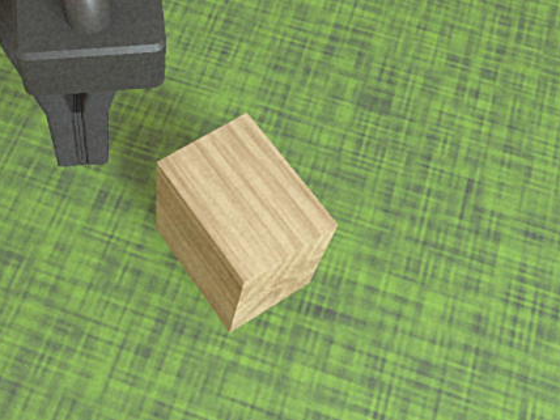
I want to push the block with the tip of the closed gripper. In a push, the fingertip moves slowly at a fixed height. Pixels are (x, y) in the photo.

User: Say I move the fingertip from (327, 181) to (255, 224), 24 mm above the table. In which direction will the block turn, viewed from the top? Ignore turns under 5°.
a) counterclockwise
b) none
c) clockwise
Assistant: b
